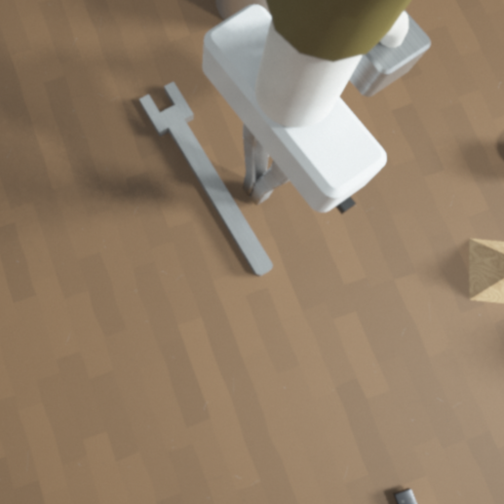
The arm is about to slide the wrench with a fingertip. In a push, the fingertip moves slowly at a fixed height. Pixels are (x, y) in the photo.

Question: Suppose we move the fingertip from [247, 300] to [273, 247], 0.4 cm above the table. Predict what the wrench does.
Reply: It slides, and turns counterclockwise by about 15° (seen from above).
